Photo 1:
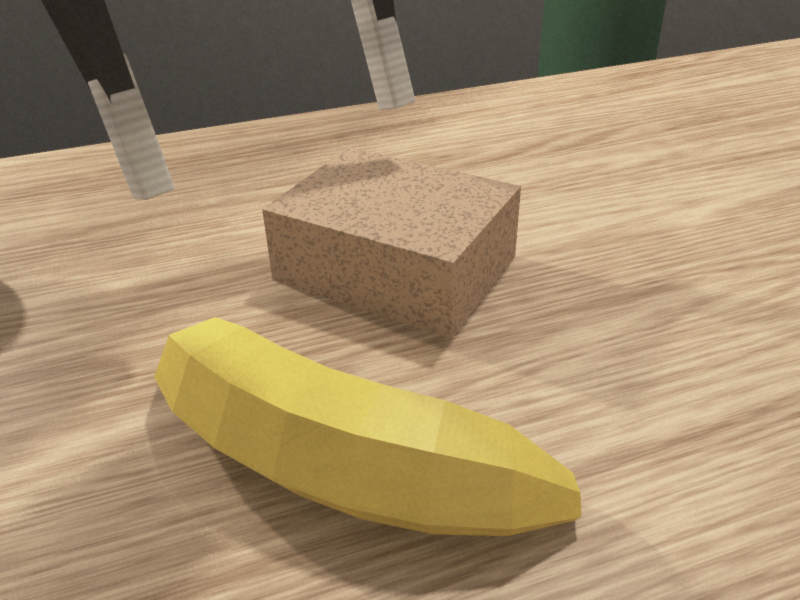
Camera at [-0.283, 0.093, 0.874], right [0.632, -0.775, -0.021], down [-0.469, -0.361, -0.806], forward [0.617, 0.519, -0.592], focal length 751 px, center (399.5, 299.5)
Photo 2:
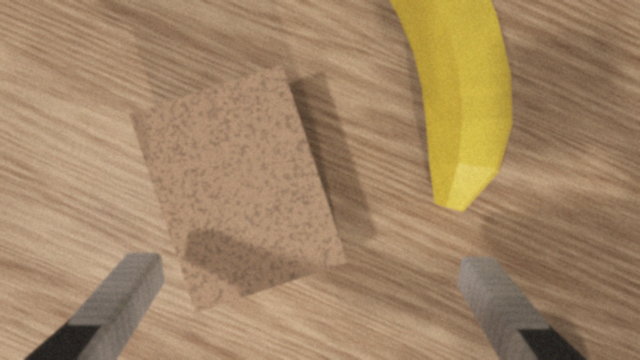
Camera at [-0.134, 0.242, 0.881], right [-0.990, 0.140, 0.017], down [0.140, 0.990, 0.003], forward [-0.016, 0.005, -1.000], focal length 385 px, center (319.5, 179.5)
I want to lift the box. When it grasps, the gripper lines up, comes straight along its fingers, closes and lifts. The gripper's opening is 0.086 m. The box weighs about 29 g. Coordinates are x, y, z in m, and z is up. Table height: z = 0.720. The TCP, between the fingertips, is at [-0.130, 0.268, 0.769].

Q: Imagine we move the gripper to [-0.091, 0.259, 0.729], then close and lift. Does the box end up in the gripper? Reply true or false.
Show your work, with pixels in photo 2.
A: Open fingertips: [101, 236] and [320, 238]
Their height above the table: 0.009 m
Way in: a finger hits the box at [322, 270].
Answer: false
